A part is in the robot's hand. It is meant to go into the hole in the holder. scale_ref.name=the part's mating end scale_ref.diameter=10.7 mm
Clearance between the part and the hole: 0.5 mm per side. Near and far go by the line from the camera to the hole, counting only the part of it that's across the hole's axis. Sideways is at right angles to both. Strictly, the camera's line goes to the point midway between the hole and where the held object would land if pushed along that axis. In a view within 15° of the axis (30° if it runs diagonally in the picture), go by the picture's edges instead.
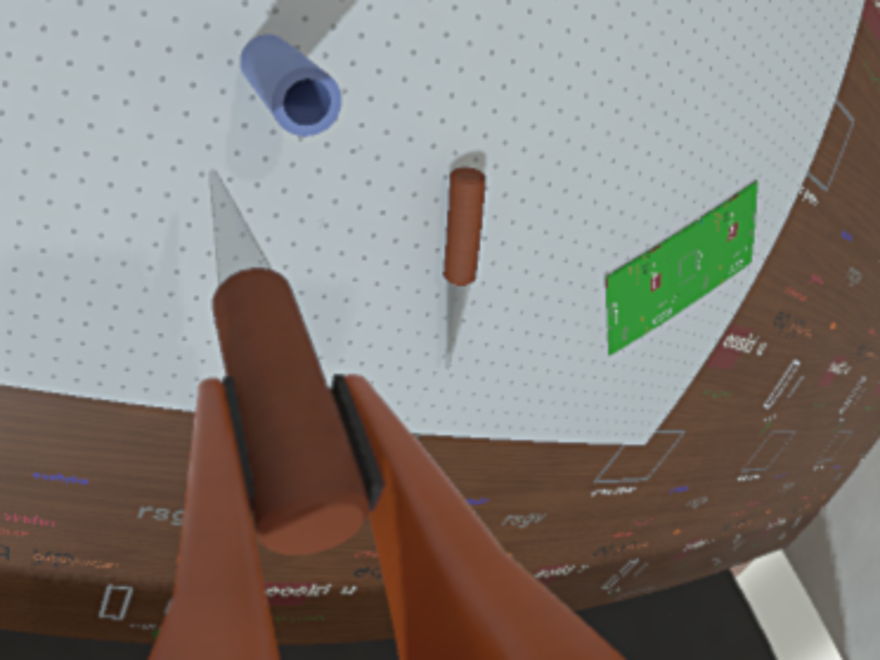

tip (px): (213, 173)
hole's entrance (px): (307, 102)
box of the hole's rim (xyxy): [283, 78, 330, 125]
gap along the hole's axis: 9 mm
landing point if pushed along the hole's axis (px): (209, 159)
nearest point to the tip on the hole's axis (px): (317, 113)
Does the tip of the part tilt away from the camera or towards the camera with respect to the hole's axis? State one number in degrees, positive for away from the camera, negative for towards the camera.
-4
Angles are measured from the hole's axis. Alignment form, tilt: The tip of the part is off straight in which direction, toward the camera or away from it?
The tip is off straight by 4° toward the camera.
